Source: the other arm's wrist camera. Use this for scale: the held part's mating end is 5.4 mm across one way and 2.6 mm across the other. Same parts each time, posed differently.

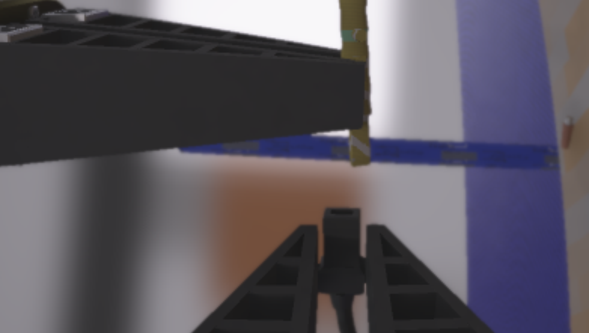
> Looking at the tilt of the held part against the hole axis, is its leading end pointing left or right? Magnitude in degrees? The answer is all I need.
right, 3 degrees
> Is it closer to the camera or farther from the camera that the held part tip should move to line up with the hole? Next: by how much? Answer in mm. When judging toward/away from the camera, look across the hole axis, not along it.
closer, 6.4 mm
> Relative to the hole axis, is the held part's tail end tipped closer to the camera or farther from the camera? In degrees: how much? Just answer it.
0 degrees
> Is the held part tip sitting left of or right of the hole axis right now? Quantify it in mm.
right, 5.0 mm
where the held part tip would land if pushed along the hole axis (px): (360, 202)

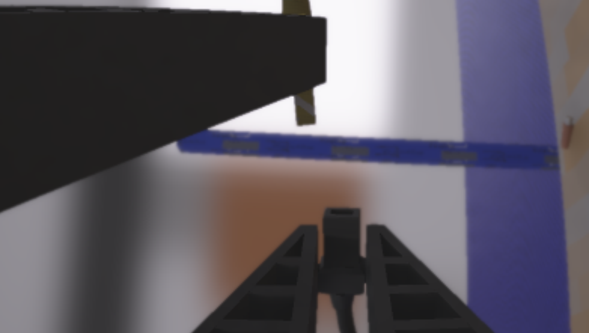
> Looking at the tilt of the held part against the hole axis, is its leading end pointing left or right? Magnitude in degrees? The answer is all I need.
right, 3 degrees
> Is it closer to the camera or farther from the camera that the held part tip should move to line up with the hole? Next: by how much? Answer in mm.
closer, 6.2 mm
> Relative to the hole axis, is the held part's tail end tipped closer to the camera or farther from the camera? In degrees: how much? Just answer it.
closer, 5 degrees
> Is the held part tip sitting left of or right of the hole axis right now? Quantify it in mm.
left, 9.2 mm
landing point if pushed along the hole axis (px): (308, 203)

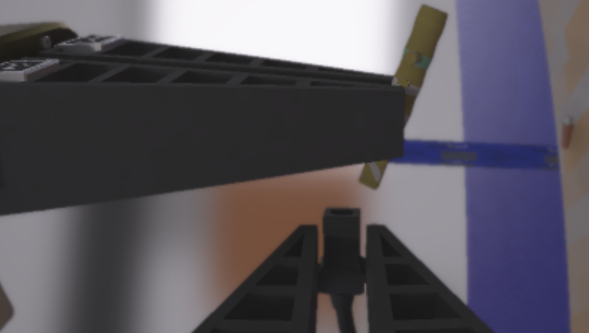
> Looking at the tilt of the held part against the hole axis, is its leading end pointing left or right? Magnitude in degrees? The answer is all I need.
left, 19 degrees
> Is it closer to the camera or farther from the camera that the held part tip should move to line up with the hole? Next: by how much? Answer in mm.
farther, 1.5 mm
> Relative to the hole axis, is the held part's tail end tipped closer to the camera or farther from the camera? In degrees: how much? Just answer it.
closer, 1 degree
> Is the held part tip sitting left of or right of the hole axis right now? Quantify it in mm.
right, 6.8 mm
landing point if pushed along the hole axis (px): (367, 214)

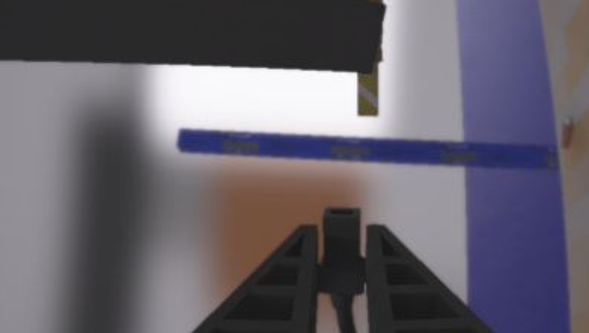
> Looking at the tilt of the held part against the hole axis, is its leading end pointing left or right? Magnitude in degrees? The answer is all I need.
0 degrees
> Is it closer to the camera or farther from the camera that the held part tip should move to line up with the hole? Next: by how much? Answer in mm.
farther, 0.3 mm
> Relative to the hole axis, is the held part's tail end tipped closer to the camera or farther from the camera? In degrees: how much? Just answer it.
closer, 2 degrees
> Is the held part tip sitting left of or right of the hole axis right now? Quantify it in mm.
right, 6.7 mm
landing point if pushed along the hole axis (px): (366, 212)

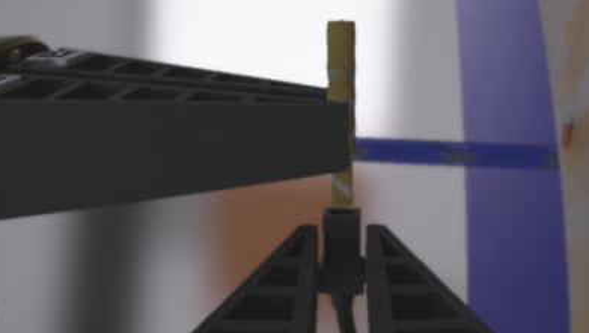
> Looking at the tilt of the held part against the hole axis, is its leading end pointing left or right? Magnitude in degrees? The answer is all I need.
0 degrees
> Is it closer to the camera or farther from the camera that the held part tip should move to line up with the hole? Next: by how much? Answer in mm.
0.0 mm
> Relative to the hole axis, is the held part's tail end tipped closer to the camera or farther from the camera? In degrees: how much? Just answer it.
0 degrees
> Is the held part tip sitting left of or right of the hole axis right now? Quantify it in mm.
0.0 mm
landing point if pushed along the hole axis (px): (342, 211)
